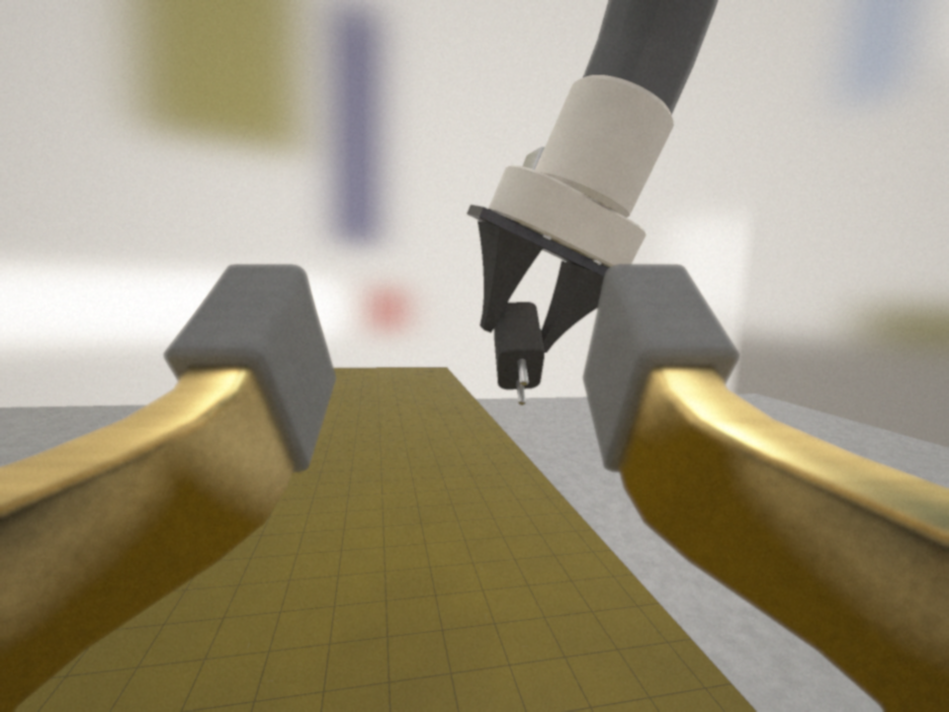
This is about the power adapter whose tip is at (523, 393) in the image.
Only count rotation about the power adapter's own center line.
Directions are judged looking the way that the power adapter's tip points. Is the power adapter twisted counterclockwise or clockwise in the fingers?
clockwise
